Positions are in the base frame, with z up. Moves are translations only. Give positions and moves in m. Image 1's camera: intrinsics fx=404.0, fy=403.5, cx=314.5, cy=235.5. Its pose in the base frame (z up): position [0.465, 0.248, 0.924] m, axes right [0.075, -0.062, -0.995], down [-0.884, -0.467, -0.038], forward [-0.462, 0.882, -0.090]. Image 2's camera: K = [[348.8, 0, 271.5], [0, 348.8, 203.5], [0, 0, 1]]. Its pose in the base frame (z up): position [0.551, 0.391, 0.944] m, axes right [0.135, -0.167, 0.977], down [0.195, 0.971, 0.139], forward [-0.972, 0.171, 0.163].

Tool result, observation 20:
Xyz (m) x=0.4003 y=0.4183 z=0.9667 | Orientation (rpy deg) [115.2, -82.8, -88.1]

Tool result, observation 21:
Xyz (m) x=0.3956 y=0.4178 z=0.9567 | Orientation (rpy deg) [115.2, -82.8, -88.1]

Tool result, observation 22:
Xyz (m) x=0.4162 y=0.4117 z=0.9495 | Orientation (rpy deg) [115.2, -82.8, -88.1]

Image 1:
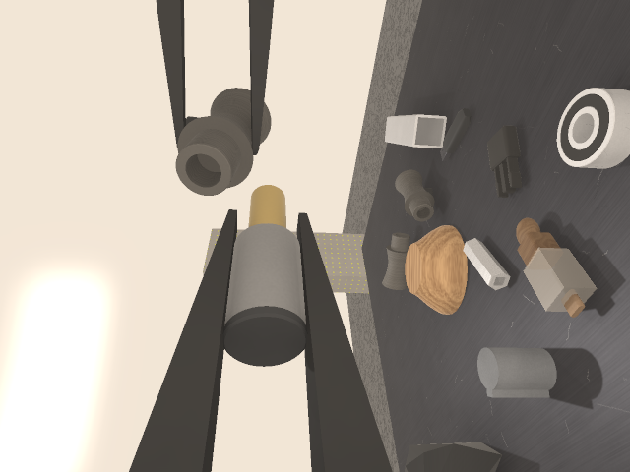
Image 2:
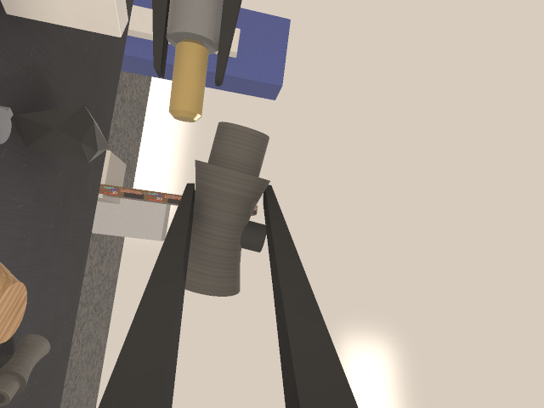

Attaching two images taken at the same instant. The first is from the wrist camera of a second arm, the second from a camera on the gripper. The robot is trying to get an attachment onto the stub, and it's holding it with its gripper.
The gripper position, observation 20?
x=0.4003 y=0.4183 z=0.9667
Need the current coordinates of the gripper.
x=0.4162 y=0.4117 z=0.9495
